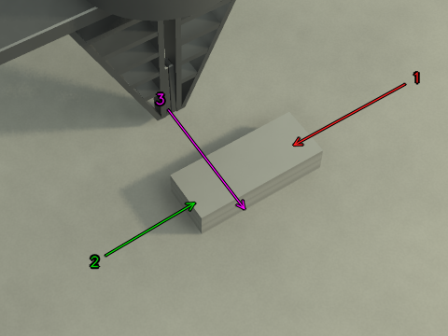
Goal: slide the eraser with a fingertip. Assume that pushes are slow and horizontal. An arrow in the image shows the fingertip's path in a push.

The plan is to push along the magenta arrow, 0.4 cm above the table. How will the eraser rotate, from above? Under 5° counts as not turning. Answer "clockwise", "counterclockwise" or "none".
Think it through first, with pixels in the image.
The push goes from (168, 110) to (244, 208).
In the image, it goes mostly down.
The center of mass is at (246, 171).
The push's line passes left of the center of mass.
Pushing down, left of the center of mass, turns it counterclockwise.
Answer: counterclockwise
